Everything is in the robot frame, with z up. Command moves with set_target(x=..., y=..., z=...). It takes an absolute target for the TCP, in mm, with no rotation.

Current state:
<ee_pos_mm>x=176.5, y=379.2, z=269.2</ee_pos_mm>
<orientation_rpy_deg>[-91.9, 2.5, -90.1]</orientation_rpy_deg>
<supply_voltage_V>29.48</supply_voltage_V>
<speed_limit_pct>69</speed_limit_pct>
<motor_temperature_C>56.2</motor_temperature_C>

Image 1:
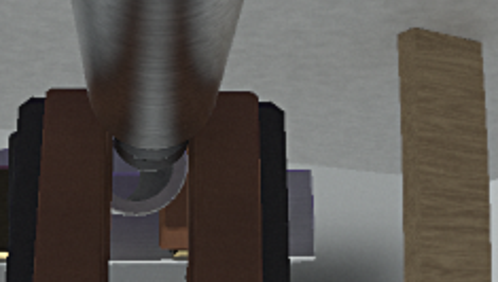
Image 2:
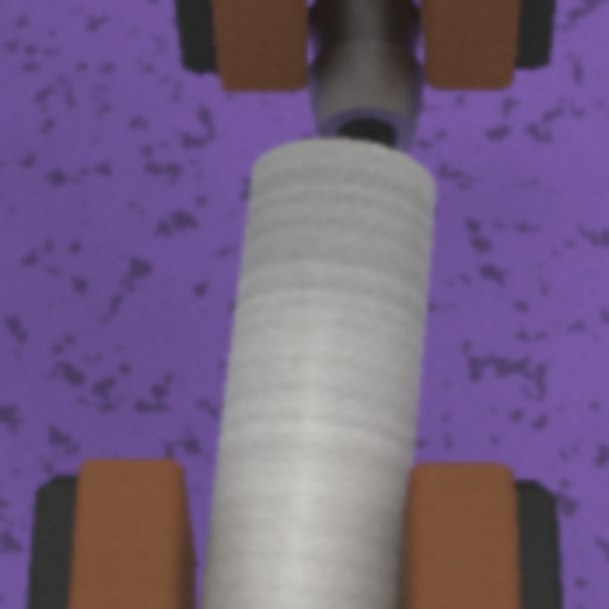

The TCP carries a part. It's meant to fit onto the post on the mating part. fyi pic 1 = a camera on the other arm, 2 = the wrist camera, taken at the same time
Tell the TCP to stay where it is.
set_target(x=176.5, y=379.2, z=269.2)
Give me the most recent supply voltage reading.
29.48 V
